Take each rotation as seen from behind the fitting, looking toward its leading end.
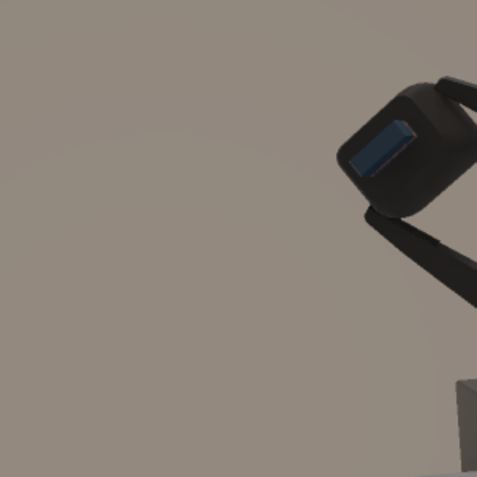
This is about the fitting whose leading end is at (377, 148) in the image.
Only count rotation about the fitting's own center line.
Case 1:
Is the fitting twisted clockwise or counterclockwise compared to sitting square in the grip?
counterclockwise
